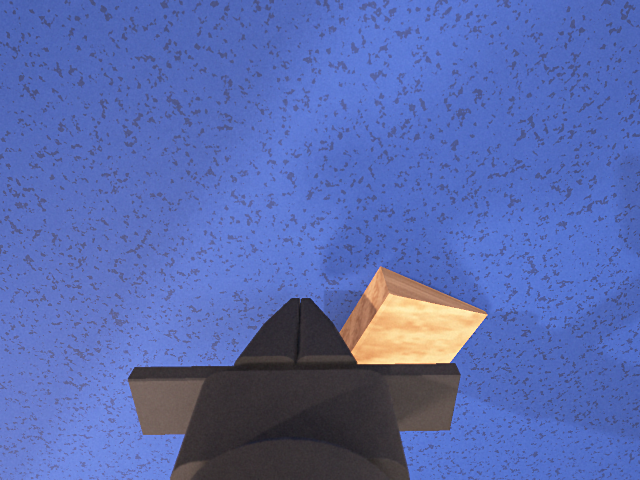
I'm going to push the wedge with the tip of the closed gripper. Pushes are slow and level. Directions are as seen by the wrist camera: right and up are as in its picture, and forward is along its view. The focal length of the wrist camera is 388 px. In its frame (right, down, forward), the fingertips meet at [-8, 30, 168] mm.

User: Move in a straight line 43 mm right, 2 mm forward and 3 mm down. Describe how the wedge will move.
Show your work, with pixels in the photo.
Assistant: The push goes from [301, 309] to [400, 315].
In the photo, it goes mostly right.
The center of mass is at [395, 335]. Projected to the push's height, it's at [398, 346].
The push's line passes above the center of mass.
Pushing right, above the center of mass, turns it clockwise.
Answer: It slides, and turns clockwise by about 25° (seen from above).
